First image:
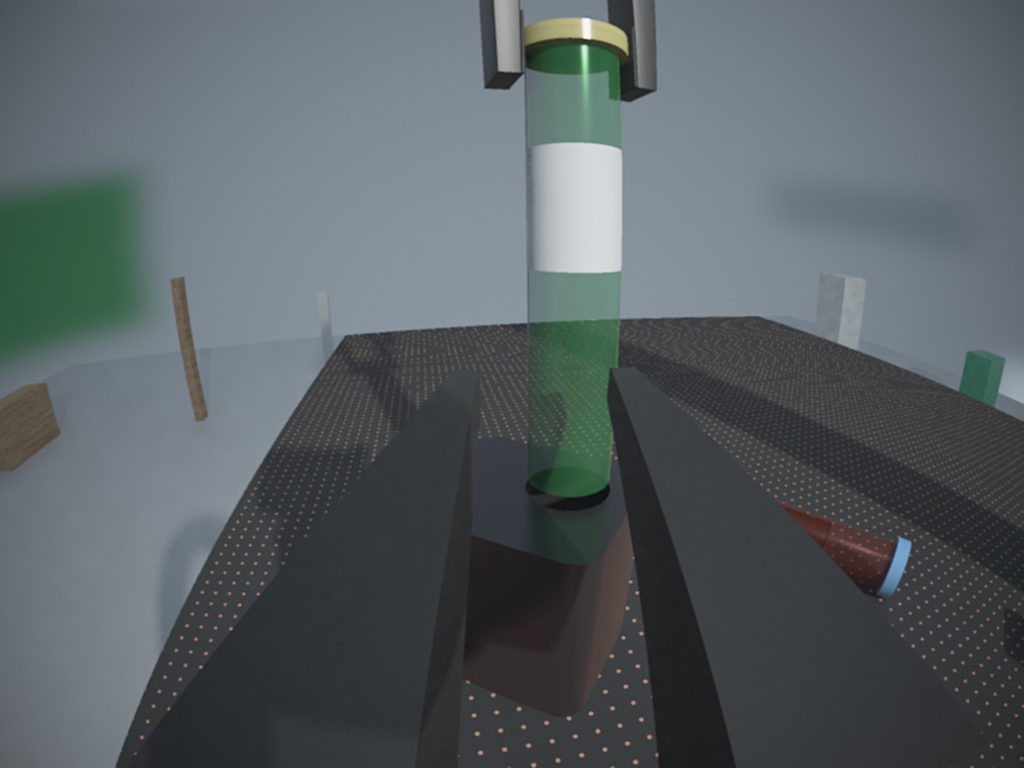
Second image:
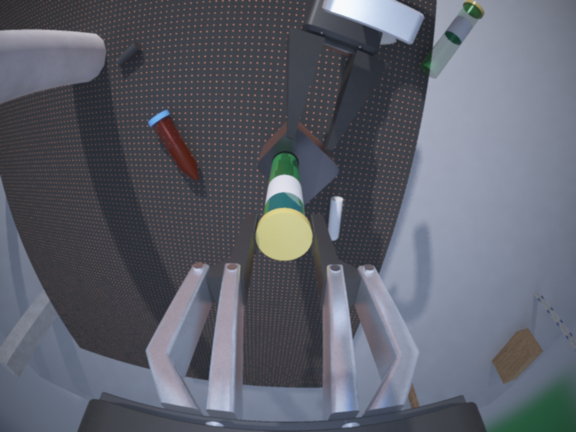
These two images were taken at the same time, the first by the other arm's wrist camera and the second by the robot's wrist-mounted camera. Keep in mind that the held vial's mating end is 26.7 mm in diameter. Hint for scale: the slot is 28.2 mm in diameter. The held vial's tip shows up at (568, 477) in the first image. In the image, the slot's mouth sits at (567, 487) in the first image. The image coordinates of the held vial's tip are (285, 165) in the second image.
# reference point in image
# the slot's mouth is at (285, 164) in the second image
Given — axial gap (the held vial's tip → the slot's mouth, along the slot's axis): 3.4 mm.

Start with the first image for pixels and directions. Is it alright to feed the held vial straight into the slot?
Yes. It's lined up and straight, so push it straight in.
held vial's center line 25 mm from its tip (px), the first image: (571, 406)
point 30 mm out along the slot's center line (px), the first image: (570, 402)
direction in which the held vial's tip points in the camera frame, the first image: [0.01, 0.95, 0.32]
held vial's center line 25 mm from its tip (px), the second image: (285, 173)
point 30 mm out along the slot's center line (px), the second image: (285, 173)
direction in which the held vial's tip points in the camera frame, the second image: [-0.01, -0.47, 0.88]
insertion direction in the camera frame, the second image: [-0.01, -0.47, 0.88]
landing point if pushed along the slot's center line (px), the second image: (285, 164)
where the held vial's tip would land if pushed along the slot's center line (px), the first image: (568, 486)
